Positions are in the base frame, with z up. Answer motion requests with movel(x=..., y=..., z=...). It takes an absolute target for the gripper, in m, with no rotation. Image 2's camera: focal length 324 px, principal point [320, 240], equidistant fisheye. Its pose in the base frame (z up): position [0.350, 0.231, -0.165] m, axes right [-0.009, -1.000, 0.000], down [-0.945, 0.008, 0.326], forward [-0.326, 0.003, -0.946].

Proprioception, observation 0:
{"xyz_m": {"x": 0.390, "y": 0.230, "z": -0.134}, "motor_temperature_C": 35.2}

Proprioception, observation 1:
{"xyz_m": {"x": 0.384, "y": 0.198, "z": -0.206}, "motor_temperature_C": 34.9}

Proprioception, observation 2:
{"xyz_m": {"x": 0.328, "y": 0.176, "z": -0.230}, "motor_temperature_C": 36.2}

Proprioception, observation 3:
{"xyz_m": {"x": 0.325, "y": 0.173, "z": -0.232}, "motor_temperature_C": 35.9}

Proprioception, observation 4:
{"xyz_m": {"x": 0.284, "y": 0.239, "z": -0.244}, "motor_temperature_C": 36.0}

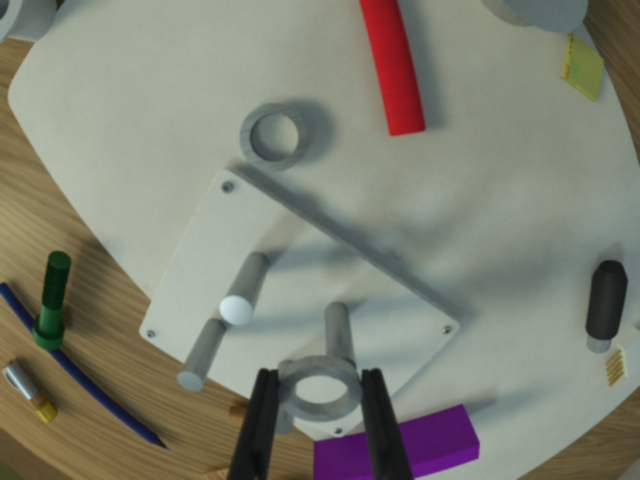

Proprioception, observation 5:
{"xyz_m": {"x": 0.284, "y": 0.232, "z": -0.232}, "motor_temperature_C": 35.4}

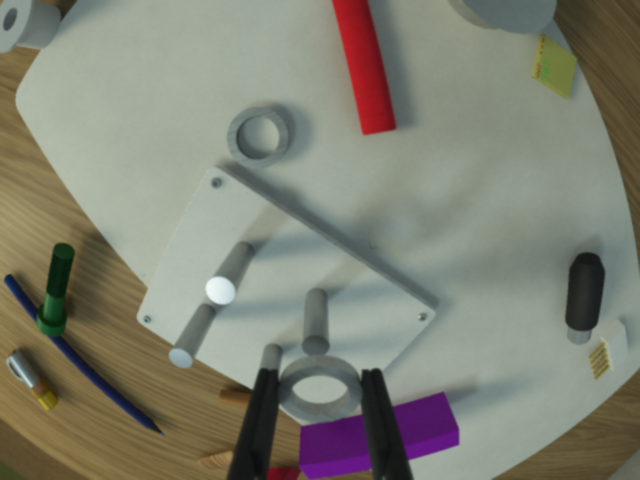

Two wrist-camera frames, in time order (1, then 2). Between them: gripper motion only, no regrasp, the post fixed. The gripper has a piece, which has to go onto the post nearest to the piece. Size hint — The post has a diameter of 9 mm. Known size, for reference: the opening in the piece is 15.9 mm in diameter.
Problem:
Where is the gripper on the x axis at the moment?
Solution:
0.284

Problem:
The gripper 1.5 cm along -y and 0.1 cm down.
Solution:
movel(x=0.284, y=0.217, z=-0.233)
